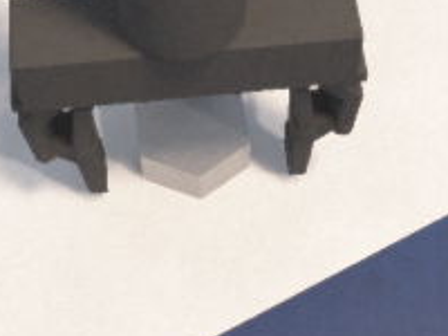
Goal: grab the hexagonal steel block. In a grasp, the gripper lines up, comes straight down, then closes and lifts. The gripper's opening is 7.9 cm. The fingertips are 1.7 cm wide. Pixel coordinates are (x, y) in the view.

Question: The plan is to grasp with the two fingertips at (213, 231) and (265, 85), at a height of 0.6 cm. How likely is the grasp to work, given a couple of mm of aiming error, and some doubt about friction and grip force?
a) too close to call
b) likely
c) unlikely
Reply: a
